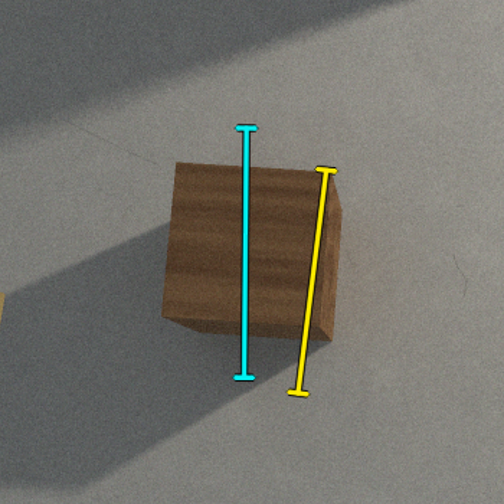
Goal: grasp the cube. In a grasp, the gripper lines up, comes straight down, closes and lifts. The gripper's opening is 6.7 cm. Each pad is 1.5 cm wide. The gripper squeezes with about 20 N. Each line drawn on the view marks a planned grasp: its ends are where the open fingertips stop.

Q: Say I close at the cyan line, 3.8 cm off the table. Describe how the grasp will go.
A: It's held firmly, and lifts cleanly.
